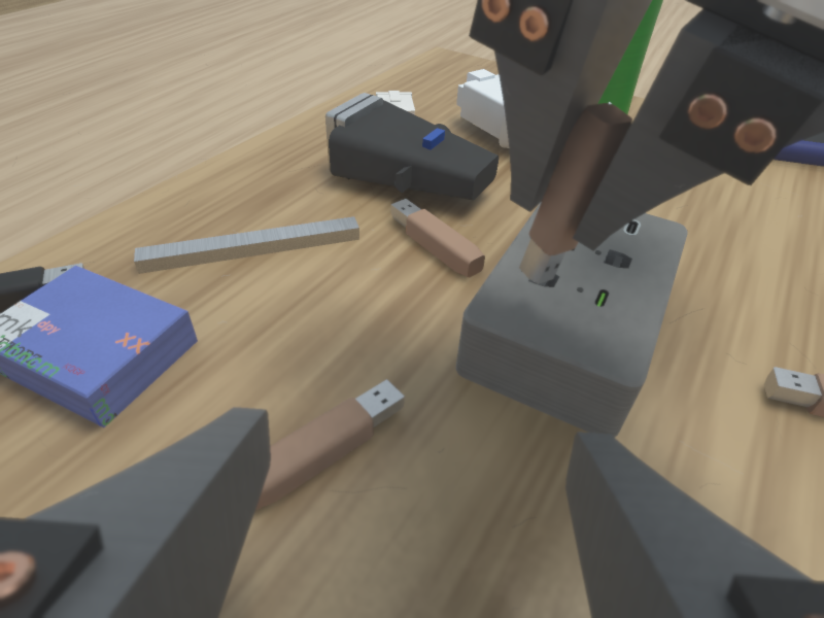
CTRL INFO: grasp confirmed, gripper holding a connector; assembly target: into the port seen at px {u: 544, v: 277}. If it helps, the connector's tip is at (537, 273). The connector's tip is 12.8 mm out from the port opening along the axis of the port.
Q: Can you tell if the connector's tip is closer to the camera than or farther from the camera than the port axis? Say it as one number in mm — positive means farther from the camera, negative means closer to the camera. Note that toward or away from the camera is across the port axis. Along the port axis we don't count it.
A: -15
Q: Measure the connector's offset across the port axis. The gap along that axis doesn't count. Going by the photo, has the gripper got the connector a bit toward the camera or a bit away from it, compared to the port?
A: A bit toward the camera, 15 mm.
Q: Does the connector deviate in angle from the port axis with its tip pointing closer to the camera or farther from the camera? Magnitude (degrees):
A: 2° farther
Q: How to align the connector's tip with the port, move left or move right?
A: Right
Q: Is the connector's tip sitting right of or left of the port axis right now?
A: Left
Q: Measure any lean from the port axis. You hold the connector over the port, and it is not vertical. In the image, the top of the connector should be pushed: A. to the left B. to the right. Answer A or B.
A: A
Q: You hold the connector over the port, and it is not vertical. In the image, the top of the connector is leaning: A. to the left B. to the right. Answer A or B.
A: B
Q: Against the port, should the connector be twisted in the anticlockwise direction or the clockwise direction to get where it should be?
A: anticlockwise
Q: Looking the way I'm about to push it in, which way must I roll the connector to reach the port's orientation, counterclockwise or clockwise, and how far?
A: Counterclockwise, 31°.
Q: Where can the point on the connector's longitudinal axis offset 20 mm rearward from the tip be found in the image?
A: (562, 217)
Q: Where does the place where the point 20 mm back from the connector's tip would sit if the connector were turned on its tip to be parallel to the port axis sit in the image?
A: (552, 213)
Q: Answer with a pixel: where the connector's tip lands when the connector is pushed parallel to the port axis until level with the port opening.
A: (529, 306)
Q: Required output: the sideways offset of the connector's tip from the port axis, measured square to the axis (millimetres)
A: 15
